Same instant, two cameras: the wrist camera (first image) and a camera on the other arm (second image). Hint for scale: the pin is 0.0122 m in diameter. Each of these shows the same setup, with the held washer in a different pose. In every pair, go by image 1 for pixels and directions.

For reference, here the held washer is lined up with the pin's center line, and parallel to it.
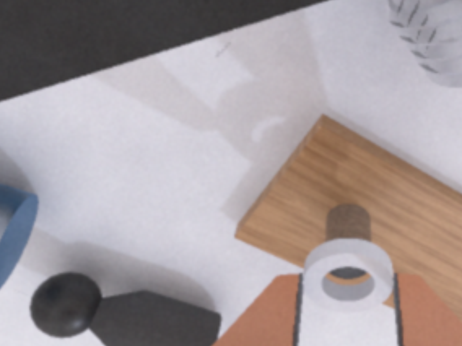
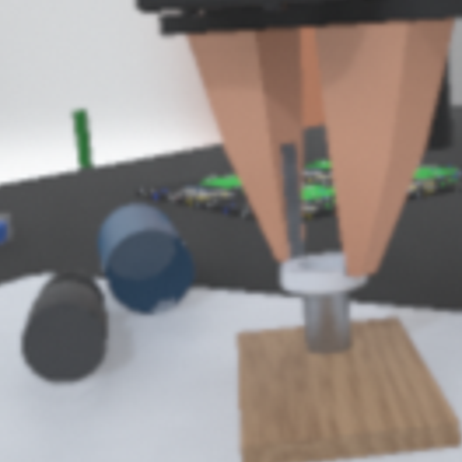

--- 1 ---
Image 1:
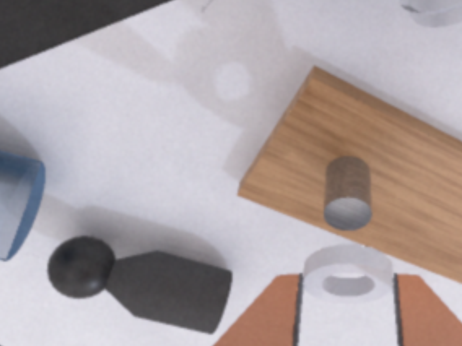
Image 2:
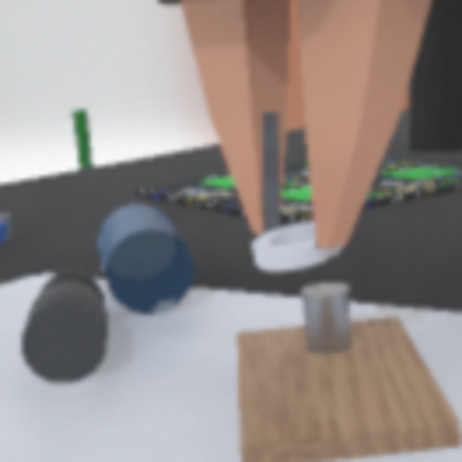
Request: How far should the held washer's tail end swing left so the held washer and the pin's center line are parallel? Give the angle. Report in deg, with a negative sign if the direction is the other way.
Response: 0
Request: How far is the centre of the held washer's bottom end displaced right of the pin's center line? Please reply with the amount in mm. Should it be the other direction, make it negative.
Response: 0
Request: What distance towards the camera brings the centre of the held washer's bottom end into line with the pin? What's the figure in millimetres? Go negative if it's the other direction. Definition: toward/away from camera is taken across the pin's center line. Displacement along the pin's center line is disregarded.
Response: 7
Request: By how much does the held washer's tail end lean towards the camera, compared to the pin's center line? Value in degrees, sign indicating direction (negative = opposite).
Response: -9

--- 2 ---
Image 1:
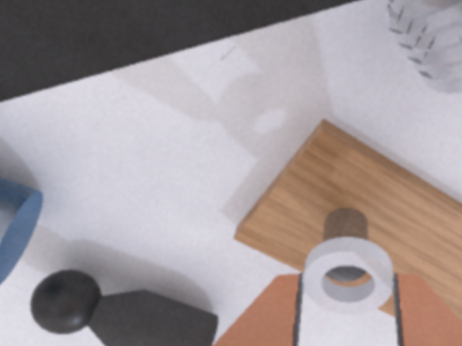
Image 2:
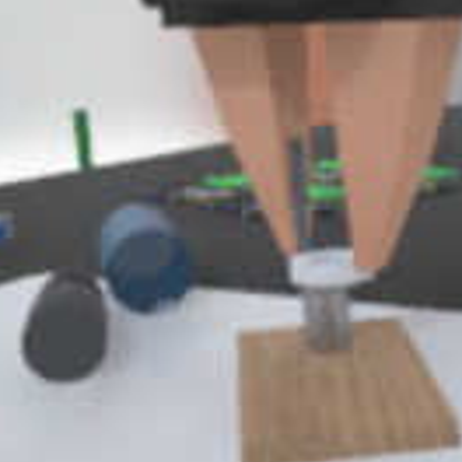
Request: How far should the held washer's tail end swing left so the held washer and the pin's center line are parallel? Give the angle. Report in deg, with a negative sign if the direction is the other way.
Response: -1
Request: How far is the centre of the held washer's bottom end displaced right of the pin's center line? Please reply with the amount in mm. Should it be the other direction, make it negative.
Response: 1
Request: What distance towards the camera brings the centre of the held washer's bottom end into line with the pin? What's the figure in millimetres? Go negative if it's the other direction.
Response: -2
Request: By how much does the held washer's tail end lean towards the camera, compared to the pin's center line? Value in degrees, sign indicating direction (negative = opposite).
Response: 2

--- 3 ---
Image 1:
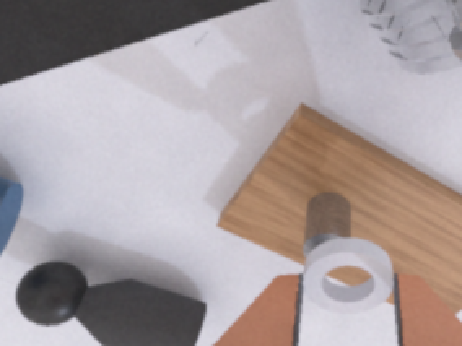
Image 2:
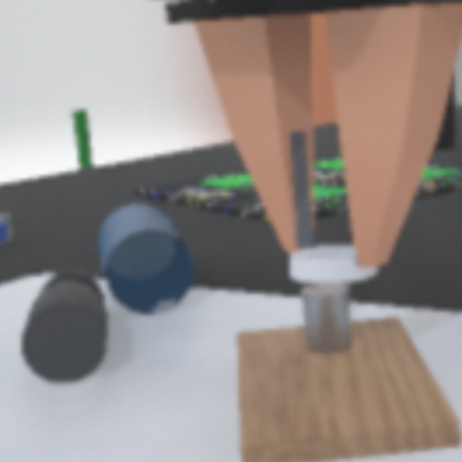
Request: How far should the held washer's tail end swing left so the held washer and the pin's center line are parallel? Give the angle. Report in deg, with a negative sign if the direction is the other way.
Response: 0
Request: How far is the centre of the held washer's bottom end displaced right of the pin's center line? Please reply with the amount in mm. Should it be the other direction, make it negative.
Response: 5
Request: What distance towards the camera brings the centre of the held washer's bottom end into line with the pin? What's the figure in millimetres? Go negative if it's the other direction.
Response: 1
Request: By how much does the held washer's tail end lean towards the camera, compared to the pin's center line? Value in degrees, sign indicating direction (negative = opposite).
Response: 2
